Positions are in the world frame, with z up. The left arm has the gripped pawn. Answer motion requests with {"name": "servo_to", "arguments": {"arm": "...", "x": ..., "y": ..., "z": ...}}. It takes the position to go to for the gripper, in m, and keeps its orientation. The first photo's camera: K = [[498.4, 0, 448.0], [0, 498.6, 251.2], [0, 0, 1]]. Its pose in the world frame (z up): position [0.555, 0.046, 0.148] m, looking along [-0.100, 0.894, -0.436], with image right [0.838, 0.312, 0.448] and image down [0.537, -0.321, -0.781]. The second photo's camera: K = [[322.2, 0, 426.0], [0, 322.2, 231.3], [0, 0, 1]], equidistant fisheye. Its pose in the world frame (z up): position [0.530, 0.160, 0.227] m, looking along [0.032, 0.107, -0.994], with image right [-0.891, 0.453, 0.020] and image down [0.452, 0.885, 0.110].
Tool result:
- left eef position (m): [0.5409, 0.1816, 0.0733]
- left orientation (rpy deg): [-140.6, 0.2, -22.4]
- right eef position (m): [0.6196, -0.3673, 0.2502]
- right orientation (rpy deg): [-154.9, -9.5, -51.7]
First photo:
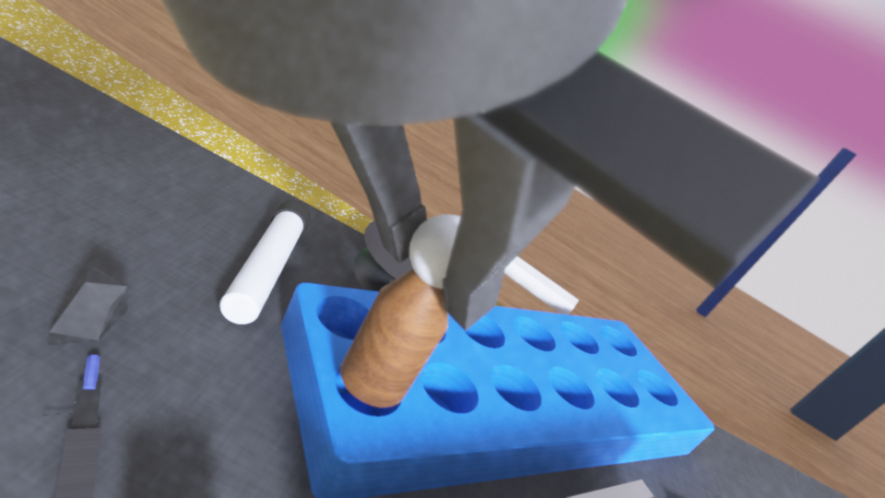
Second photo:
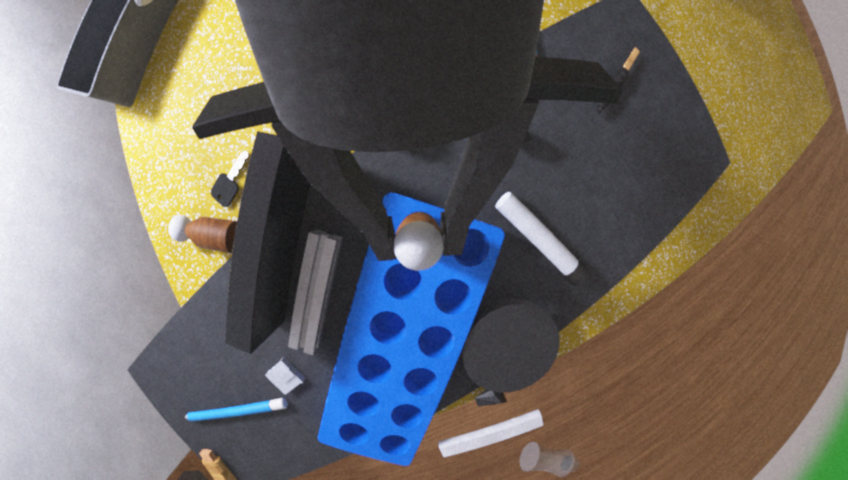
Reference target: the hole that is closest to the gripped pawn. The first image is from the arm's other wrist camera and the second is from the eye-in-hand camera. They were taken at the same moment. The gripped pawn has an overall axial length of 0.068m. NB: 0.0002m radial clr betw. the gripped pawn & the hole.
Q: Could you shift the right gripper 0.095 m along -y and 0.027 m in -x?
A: {"name": "servo_to", "arguments": {"arm": "right", "x": 0.5926, "y": -0.4623, "z": 0.2502}}

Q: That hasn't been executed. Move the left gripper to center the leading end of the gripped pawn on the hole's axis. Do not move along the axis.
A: {"name": "servo_to", "arguments": {"arm": "left", "x": 0.5410, "y": 0.1815, "z": 0.0733}}
